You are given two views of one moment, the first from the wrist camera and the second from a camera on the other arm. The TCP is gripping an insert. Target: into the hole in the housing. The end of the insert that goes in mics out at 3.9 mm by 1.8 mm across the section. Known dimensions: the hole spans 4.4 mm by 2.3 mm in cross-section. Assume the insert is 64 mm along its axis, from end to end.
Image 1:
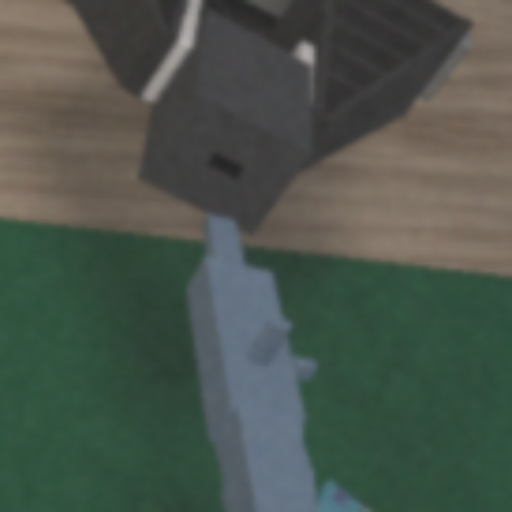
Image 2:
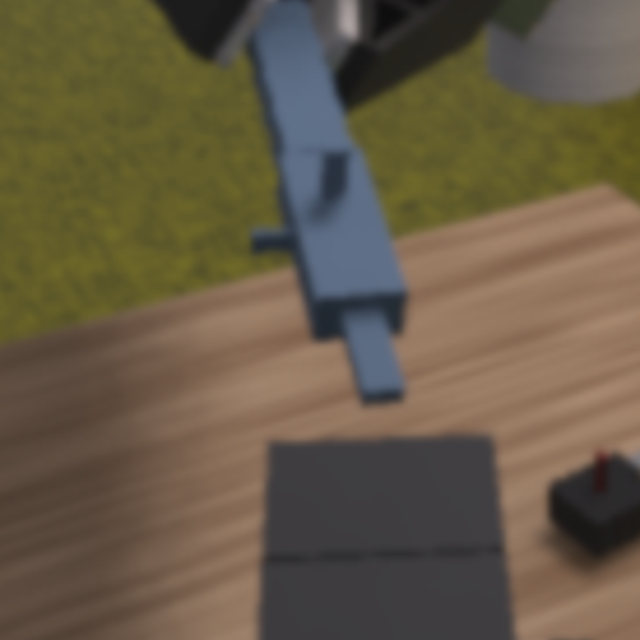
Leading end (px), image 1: (218, 222)
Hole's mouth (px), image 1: (224, 166)
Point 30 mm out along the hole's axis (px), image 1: (211, 317)
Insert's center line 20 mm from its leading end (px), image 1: (240, 339)
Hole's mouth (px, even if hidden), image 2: (383, 512)
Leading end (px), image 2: (383, 397)
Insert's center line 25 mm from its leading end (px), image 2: (332, 220)
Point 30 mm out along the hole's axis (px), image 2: (376, 274)
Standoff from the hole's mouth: 12.8 mm
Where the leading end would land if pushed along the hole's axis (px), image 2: (387, 509)
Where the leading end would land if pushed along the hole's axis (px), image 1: (223, 164)
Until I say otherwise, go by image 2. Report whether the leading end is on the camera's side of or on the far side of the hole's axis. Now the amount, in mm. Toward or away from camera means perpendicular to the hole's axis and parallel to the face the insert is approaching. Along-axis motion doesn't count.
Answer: 0.3 mm to the camera's side
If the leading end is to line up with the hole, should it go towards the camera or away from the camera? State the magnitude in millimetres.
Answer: 0.3 mm away
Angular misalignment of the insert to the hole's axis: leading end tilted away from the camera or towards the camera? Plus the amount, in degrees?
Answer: 2 deg away
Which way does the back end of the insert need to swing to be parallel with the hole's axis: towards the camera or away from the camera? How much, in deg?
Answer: 2 deg away
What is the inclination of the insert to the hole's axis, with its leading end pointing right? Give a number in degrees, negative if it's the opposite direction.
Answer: 11
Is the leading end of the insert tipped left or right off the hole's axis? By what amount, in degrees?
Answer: 11 deg right
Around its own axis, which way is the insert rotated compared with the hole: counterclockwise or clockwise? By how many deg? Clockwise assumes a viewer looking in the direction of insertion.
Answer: Can't tell exactly from this view: somewhere between 10 deg clockwise and 21 deg counterclockwise. I'd look again from closer, or from another side.
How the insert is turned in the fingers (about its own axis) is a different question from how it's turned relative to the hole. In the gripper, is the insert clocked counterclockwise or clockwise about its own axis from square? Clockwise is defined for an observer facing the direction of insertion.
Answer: Clockwise
